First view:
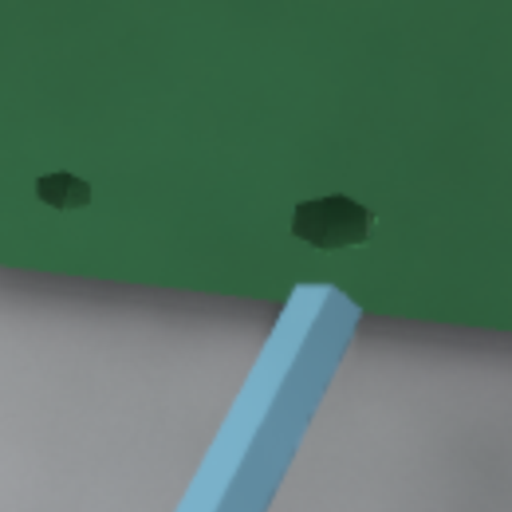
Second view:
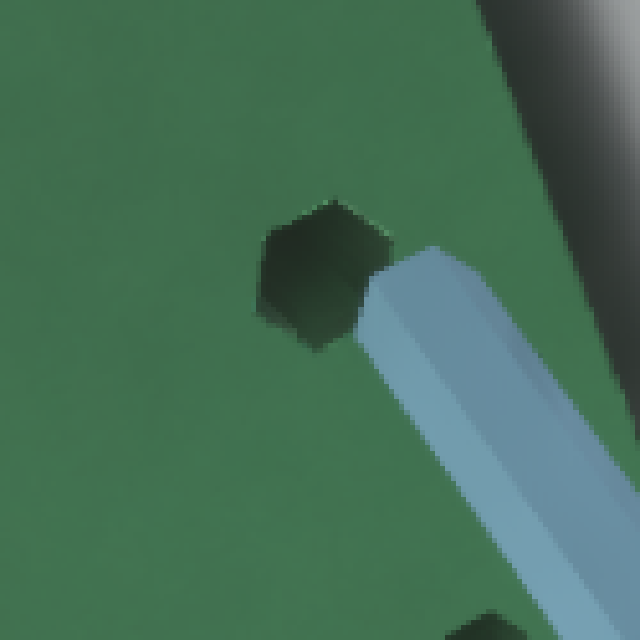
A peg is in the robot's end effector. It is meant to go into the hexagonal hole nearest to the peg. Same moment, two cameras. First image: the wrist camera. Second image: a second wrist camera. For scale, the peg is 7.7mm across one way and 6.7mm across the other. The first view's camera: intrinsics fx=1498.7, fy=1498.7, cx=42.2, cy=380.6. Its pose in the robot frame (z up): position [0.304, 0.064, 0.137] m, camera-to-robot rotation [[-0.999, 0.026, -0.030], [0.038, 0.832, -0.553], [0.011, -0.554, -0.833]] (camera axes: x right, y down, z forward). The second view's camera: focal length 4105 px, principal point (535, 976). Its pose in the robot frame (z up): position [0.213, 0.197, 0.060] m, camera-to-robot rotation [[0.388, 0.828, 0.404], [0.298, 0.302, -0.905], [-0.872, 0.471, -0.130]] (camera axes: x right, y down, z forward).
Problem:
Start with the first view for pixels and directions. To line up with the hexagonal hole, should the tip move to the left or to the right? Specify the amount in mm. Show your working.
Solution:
Tip at (327, 307), hexagonal hole at (332, 224)
Gap along the axis ≈ 8.5 mm
Pushed straight in, it lands at (331, 240)
Its miss has a component of 0.2 px to the left
Scale that way ≈ 10.07 px/mm
Offset = 0.2 / 10.07 = 0.0 mm
Answer: 0.0 mm
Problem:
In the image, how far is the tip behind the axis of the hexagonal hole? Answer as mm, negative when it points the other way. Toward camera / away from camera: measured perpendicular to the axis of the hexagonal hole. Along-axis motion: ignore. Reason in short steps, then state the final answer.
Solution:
The first view: tip at (327, 307), hexagonal hole at (332, 224)
The second view: tip at (413, 299), hexagonal hole at (326, 276)
Let g be the gap along the axis, d the offset away from the first view's camera, and s the offset to the right in the first view
s ≈ 0.0 mm
In the first view it looks 8.1 mm out along the axis: 0.76 g + 0.65 d = 8.1
In the second view it looks -2.4 mm across the axis (down is positive): -0.97 d - 0.24 s = -2.4
Solving: g = 8.5 mm, d = 2.5 mm
Answer: +2.5
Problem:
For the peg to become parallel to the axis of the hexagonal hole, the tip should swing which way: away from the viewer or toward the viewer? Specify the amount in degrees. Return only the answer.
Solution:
toward, 4°
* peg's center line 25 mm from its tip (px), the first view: (227, 501)
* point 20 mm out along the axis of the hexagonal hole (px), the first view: (322, 389)
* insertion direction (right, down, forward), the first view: [0.15, -0.82, 0.55]
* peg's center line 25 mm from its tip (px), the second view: (611, 581)
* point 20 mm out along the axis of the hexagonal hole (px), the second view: (448, 395)
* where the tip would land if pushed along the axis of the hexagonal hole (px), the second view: (362, 252)
